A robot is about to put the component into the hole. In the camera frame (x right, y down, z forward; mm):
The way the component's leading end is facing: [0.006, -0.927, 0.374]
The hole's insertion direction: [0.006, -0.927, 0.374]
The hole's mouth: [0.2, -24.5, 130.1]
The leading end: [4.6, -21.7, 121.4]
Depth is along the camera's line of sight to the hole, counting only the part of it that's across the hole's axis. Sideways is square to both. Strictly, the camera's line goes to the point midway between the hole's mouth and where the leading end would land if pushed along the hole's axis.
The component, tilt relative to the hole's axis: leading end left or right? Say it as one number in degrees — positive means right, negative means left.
0
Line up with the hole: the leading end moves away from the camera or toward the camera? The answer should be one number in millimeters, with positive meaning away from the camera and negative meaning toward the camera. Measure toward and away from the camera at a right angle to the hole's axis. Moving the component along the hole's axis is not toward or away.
7.0
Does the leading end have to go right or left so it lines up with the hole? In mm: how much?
left, 4.6 mm
